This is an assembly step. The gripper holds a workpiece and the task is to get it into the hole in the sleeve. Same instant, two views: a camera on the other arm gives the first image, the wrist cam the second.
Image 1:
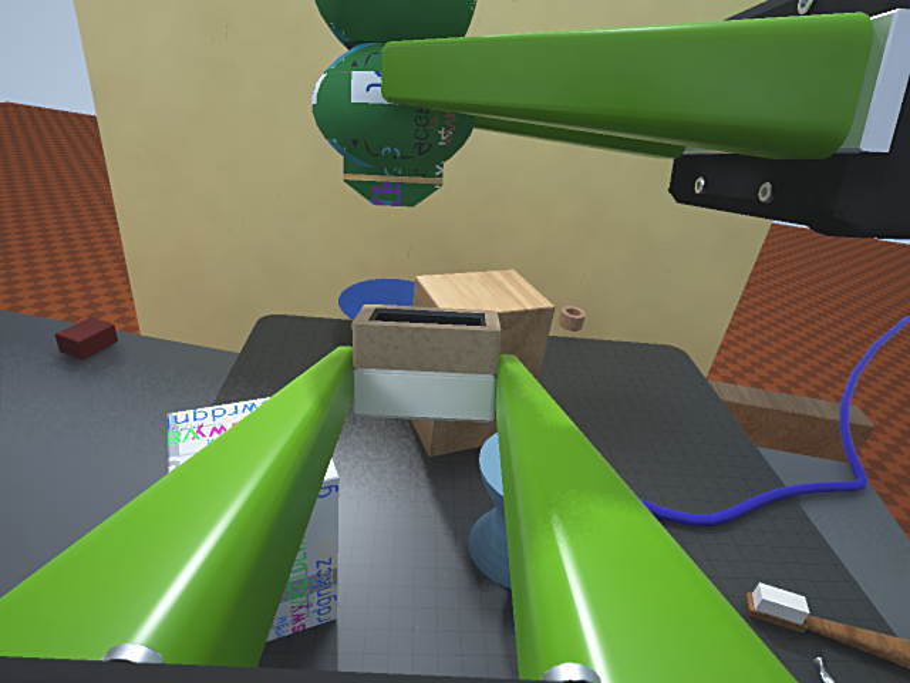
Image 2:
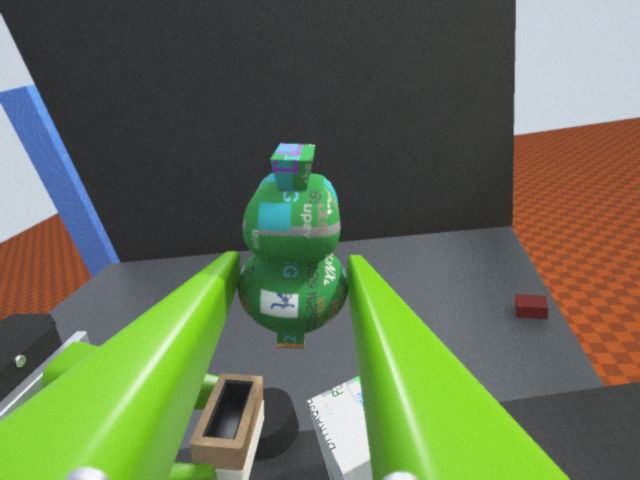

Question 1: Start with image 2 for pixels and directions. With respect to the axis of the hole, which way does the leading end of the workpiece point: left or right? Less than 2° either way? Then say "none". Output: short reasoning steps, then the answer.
Leading end at (293, 339)
50 mm back along its center line: (294, 215)
If it were straight, that would be at (294, 215)
The difference has a component of 0.0 px right
At about 3.0 px/mm, that's 0.0 / 3.0 = 0.0 mm
Its back end leans asin(0.0 / 50) = 0° that way
Answer: none

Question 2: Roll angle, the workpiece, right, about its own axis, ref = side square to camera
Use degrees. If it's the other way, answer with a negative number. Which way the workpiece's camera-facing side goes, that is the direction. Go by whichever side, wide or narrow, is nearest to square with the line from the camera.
-4

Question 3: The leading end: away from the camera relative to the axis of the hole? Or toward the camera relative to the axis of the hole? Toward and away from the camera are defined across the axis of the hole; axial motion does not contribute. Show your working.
Image 2: leading end at (293, 339), hole at (229, 406)
Image 1: leading end at (394, 205), hole at (428, 316)
Let g be the gap along the axis, d the offset away from image 2's camera, and s the offset to the right in image 2
s ≈ 24.4 mm
In image 2 it looks 19.6 mm out along the axis: 0.7 g + 0.71 d - 0.07 s = 19.6
In image 1 it looks 29.7 mm out along the axis: 0.96 g - 0.05 d + 0.27 s = 29.7
Solving: g = 24.4 mm, d = 6.0 mm
Answer: Away

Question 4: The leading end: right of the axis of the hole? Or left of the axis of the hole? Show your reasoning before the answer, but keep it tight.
Leading end at (293, 339), hole at (229, 406)
Gap along the axis ≈ 24.3 mm
Pushed straight in, it lands at (292, 388)
Its miss has a component of 63.2 px right
Scale that way ≈ 2.59 px/mm
Offset = 63.2 / 2.59 = 24.4 mm
Answer: Right

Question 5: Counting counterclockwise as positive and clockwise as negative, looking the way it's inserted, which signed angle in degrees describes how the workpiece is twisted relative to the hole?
4°

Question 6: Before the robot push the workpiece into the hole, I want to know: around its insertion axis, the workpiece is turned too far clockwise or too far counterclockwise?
Too far counterclockwise
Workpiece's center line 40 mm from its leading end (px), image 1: (396, 40)
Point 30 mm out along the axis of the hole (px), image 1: (433, 190)
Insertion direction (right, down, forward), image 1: [-0.05, 0.95, 0.30]
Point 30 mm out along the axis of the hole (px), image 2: (225, 341)
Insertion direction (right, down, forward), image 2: [-0.04, 0.93, 0.38]
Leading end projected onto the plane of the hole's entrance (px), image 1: (392, 293)
